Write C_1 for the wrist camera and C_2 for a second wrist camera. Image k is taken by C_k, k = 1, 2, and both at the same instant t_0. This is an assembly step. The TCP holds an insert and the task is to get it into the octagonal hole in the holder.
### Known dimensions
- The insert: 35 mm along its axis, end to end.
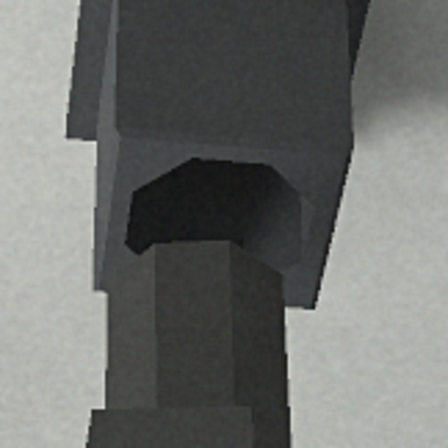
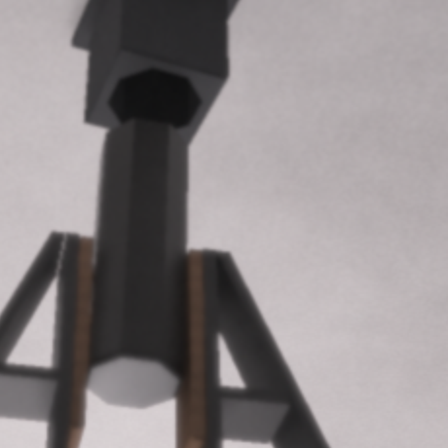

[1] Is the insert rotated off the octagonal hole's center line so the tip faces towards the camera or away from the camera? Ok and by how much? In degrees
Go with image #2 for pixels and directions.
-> Away, 1°
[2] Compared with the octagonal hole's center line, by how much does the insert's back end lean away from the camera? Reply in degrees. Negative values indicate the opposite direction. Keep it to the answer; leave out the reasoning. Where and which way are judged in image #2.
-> -1
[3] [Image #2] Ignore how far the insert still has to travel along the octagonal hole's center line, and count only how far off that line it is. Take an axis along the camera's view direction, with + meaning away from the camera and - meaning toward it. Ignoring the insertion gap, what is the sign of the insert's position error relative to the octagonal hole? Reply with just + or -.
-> +
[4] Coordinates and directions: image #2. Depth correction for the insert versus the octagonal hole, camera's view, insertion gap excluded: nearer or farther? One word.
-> nearer
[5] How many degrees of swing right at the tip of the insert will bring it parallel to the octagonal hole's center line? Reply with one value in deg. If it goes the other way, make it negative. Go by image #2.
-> -1
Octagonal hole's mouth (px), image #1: (218, 226)
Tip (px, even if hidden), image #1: (196, 296)
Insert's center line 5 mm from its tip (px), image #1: (197, 358)
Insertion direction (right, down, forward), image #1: [0.01, -0.79, 0.61]
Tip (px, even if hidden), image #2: (144, 147)
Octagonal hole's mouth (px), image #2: (154, 102)
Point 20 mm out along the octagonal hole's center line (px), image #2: (151, 225)
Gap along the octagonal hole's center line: 7 mm
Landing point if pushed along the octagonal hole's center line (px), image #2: (145, 109)
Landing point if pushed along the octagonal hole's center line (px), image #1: (196, 216)
